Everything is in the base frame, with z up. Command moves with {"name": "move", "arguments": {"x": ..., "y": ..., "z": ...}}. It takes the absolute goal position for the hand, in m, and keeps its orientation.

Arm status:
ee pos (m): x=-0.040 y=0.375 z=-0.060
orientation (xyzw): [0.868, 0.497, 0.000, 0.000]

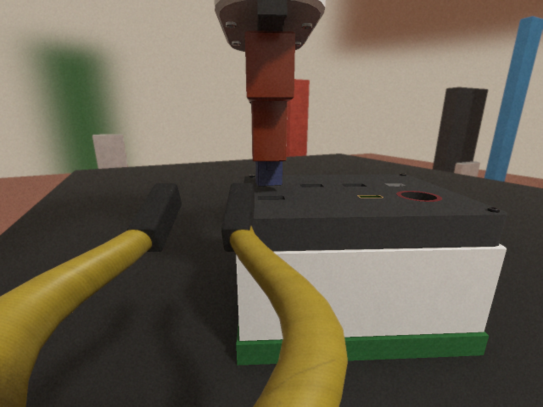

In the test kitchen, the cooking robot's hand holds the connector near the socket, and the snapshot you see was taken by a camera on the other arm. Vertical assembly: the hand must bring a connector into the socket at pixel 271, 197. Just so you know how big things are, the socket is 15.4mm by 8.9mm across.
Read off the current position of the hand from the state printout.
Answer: x=-0.040 y=0.375 z=-0.060
